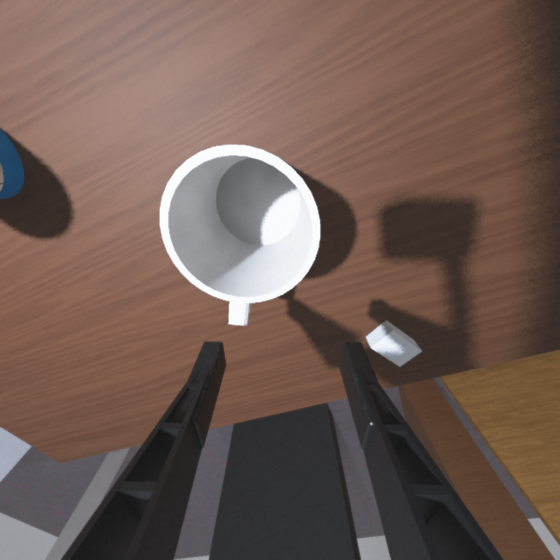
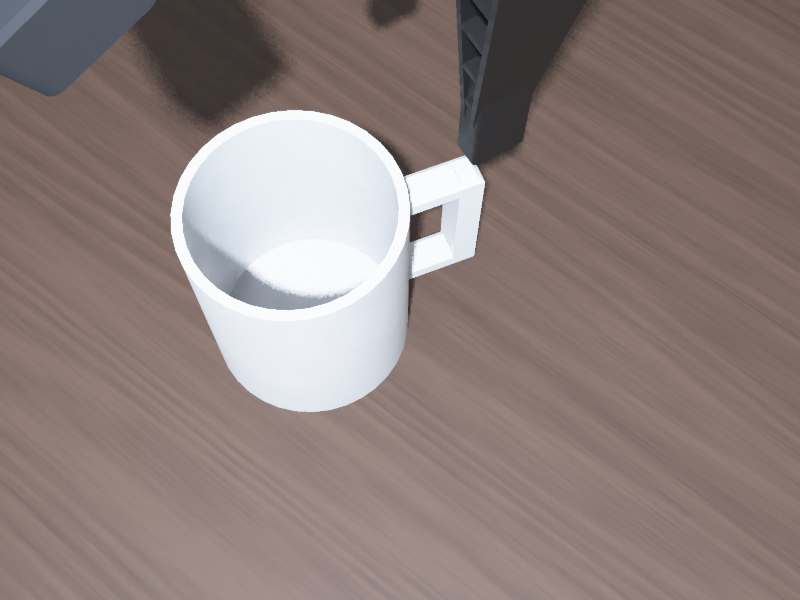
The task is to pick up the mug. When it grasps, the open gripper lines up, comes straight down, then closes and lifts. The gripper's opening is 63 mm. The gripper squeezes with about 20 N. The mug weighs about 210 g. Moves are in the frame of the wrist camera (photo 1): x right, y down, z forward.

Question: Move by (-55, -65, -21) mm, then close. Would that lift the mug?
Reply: No
